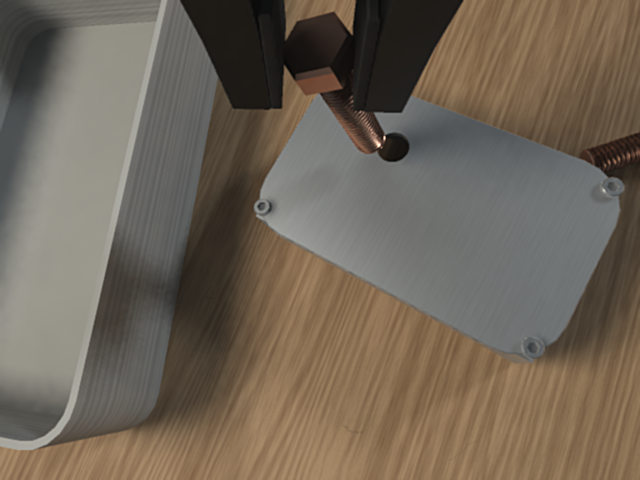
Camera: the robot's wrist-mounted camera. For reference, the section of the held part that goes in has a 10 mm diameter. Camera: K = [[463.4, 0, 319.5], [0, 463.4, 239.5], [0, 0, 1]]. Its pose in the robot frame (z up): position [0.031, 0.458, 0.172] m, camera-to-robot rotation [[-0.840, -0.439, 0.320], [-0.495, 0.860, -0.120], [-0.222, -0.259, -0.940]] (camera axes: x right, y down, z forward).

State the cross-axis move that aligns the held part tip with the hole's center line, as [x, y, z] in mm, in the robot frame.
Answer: [-5.0, -4.4, 0.0]

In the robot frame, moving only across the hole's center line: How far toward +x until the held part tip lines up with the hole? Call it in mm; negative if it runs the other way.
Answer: -5

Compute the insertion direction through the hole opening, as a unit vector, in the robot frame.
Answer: [0.00, 0.00, -1.00]

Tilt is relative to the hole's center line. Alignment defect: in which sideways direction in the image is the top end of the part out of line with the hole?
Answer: Left

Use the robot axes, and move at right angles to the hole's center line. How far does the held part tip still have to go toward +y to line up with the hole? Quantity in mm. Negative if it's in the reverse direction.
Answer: -4

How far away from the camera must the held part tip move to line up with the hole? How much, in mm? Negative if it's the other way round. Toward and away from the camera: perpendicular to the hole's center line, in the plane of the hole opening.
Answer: 0
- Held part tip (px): (370, 140)
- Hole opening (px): (393, 147)
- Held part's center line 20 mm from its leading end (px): (352, 109)
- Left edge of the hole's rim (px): (377, 151)
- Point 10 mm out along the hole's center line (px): (390, 132)
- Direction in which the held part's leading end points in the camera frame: [0.35, 0.23, 0.91]
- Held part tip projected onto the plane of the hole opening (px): (373, 152)
